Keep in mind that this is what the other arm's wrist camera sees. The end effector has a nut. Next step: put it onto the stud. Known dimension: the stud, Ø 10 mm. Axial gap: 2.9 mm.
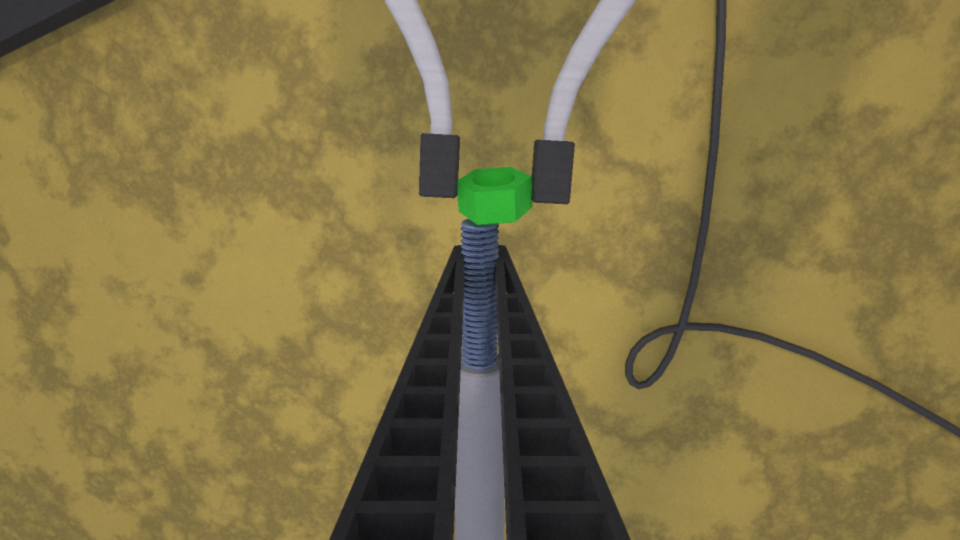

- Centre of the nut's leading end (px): (495,210)
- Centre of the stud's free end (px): (479,222)
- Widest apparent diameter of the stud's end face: 38 px
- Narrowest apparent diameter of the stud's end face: 10 px
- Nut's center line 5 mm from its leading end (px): (494,192)
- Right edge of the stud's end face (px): (498,222)
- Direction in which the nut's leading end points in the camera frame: [0.07, 0.87, 0.49]
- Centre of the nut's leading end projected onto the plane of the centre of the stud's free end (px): (495,222)
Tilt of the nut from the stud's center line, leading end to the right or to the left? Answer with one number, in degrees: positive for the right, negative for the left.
4
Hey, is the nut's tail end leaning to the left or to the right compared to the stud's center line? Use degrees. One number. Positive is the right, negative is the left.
-4
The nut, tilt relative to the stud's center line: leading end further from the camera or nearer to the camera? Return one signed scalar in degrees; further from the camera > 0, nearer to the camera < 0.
10
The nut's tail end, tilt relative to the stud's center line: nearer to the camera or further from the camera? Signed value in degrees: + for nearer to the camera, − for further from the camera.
10
